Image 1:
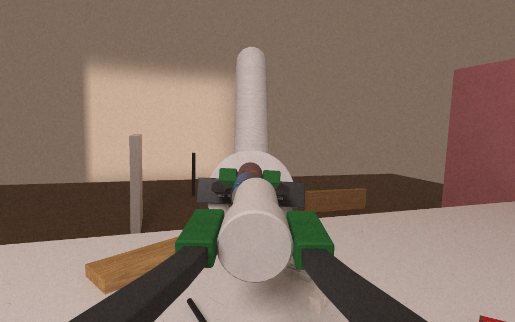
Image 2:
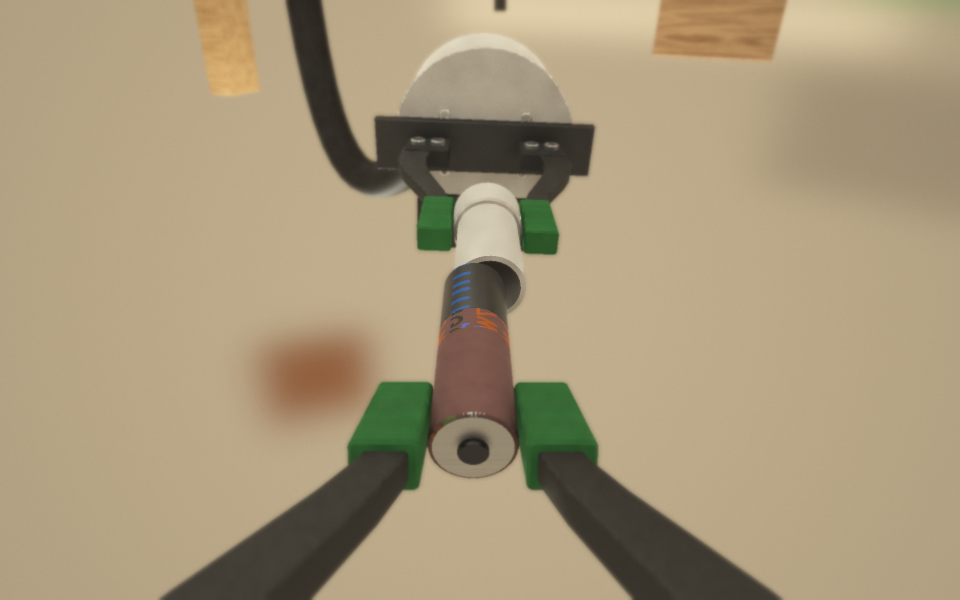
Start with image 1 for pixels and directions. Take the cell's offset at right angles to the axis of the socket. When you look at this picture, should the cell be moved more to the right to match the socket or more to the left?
right
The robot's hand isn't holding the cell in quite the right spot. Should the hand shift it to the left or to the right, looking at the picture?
It should shift it to the right.
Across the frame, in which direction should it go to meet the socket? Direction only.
right
